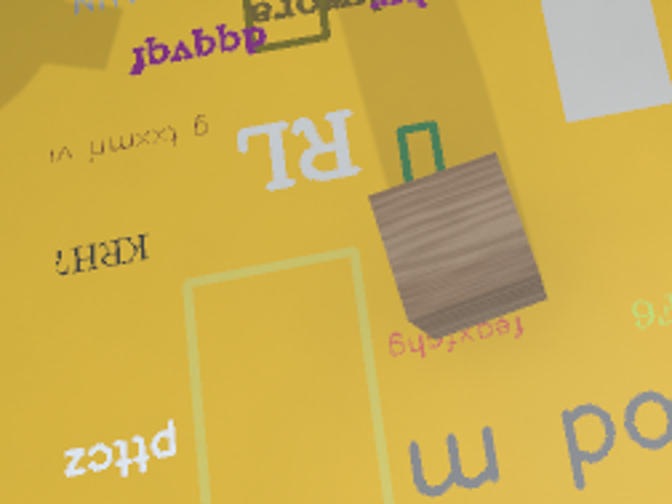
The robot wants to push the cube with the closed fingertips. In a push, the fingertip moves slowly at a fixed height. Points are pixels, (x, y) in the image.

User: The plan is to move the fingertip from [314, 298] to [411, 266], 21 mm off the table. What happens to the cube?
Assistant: It slides along with almost no turn.
